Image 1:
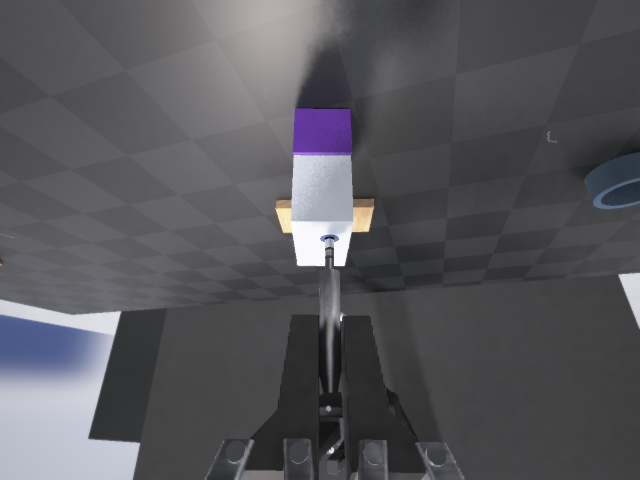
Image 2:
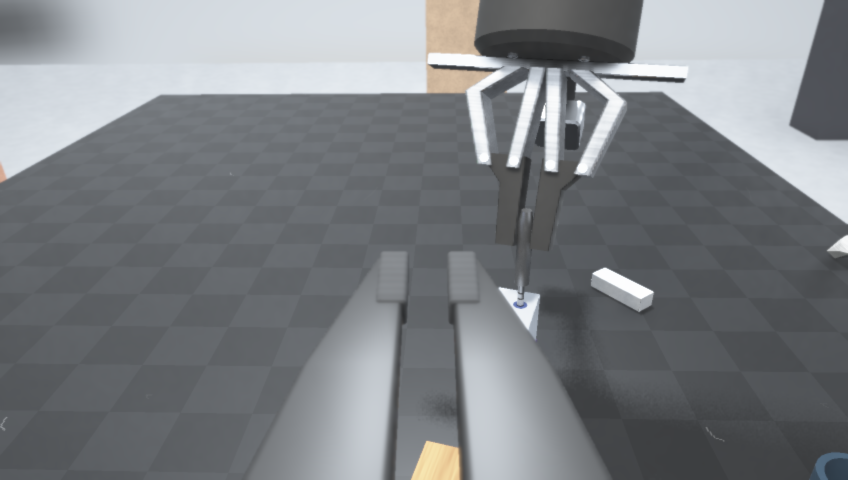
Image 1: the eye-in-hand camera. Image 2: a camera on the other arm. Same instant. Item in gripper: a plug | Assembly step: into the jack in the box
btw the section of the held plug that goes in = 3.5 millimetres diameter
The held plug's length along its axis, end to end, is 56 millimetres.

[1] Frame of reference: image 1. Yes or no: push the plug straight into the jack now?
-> Yes. It's lined up and straight, so push it straight in.

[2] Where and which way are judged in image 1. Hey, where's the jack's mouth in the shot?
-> x=329, y=238

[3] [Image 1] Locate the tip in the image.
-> x=329, y=239

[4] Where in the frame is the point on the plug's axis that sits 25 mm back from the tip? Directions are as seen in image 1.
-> x=329, y=300

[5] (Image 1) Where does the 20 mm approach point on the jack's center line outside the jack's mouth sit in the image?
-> x=329, y=286

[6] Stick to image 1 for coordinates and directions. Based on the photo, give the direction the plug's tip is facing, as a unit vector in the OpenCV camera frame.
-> [0.01, -0.91, 0.42]

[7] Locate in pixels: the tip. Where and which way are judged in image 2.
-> x=520, y=304

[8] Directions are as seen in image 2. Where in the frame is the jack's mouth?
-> x=520, y=304

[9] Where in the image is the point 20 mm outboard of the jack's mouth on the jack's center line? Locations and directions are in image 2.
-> x=522, y=272

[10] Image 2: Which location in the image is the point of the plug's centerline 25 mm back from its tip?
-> x=522, y=264

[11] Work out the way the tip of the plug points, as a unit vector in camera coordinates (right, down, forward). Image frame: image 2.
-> [0.02, 0.88, 0.47]

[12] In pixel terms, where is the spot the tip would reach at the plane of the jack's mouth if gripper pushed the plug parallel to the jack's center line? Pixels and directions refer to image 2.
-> x=520, y=305

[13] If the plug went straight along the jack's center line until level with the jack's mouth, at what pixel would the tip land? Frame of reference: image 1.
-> x=329, y=238

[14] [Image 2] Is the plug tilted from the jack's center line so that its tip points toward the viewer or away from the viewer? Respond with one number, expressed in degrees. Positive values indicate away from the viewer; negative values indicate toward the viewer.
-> 0.2

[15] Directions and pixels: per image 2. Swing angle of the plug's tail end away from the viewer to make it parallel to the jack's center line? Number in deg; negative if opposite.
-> 0.2
